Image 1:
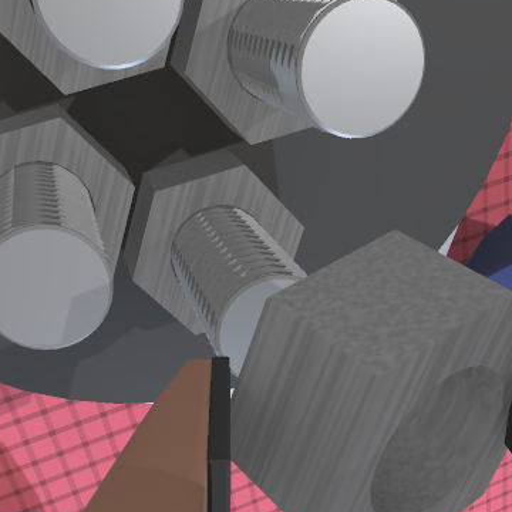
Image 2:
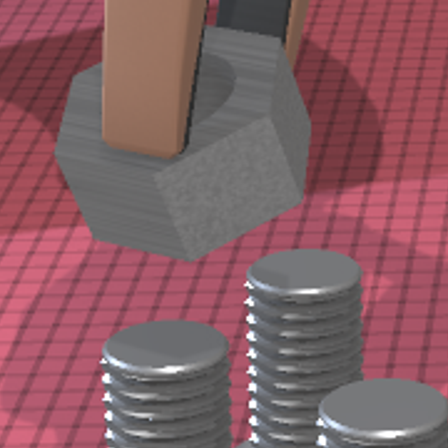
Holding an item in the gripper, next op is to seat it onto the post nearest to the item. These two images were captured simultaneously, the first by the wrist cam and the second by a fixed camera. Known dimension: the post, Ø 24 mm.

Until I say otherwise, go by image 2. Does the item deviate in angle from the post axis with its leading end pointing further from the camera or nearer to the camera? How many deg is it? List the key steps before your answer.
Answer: If it were straight, the item would be seen about 70° from end-on
It's seen about 54° from end-on
Its back end leans 70 - 54 = 16° nearer to the camera, so its leading end points further from the camera
So: 16 degrees further

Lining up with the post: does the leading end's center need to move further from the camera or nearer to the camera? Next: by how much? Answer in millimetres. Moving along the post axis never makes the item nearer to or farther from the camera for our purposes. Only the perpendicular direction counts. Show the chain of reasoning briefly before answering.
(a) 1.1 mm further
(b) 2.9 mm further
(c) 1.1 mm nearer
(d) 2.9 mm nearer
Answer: Image 2: leading end at (205, 182), post at (165, 343)
Image 1: leading end at (335, 368), post at (275, 333)
Let g be the gap along the axis, d the offset away from image 2's camera, and s the offset to the right in image 2
s ≈ 8.3 mm
In image 2 it looks 28.6 mm out along the axis: 0.91 g + 0.41 d = 28.6
In image 1 it looks 4.3 mm across the axis (right is positive): -0.99 d + 0.17 s = 4.3
Solving: g = 32.7 mm, d = -2.9 mm
So: b

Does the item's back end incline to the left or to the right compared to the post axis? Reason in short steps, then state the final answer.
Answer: Leading end at (205, 182)
10 mm back along its center line: (187, 140)
If it were straight, that would be at (203, 129)
The difference has a component of 16.1 px to the left
At about 5.7 px/mm, that's 16.1 / 5.7 = 2.8 mm
Its back end leans asin(2.8 / 10) = 16° that way, so its leading end points to the right
So: Left

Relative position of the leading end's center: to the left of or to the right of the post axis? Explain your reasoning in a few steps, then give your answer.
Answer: Leading end at (205, 182), post at (165, 343)
Gap along the axis ≈ 32.7 mm
Pushed straight on, it lands at (211, 347)
Its miss has a component of 45.3 px to the right
Scale that way ≈ 5.48 px/mm
Offset = 45.3 / 5.48 = 8.3 mm
So: Right
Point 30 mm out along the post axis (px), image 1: (329, 410)
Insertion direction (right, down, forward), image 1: [-0.23, -0.43, 0.87]
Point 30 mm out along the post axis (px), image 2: (158, 192)
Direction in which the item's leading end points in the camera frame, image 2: [0.19, 0.75, 0.63]
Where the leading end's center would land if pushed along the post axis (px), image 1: (273, 290)

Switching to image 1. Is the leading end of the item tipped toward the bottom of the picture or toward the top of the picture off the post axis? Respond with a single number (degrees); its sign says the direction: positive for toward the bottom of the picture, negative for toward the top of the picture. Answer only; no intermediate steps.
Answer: -8

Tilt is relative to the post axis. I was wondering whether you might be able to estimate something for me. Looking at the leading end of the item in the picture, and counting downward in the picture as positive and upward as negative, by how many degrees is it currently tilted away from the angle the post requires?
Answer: -8°

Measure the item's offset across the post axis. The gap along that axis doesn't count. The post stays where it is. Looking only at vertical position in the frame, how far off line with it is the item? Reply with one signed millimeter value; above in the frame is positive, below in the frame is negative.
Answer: +8.8 mm

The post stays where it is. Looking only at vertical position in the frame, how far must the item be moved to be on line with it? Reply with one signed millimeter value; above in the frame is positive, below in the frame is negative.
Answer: -8.8 mm
